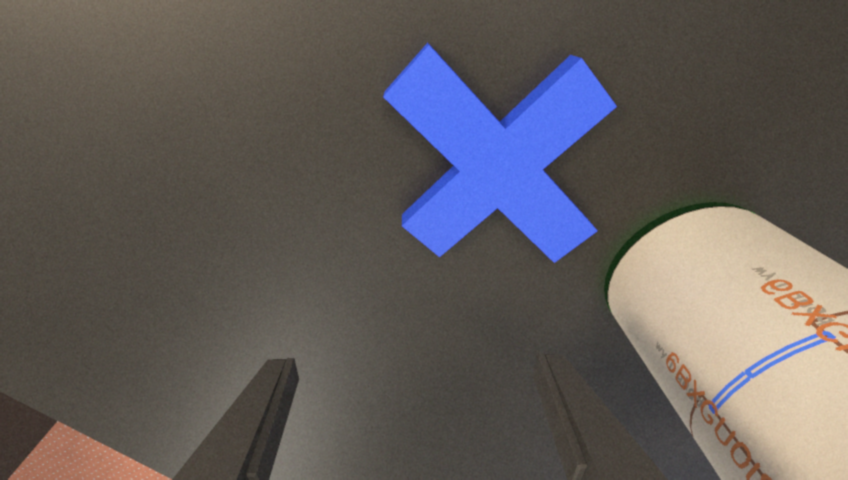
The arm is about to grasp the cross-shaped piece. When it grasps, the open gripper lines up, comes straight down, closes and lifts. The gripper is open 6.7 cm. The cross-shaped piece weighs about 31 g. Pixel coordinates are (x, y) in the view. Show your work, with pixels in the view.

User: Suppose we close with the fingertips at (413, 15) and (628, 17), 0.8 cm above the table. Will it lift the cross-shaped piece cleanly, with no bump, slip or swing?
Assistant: Way in: clear.
Between the pads: nothing. They close 0.4 cm to the side of it.
Answer: No
